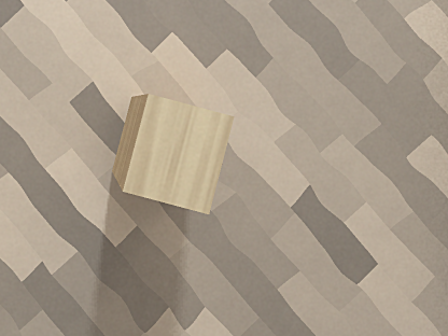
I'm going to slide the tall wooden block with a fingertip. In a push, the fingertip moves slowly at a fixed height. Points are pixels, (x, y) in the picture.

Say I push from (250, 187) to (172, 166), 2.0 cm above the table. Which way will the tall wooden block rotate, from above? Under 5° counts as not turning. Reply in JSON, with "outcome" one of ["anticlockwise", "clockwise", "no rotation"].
{"outcome": "clockwise"}

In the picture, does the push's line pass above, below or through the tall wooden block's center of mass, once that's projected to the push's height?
Below it

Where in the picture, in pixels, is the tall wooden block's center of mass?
(165, 147)

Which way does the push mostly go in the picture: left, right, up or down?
left
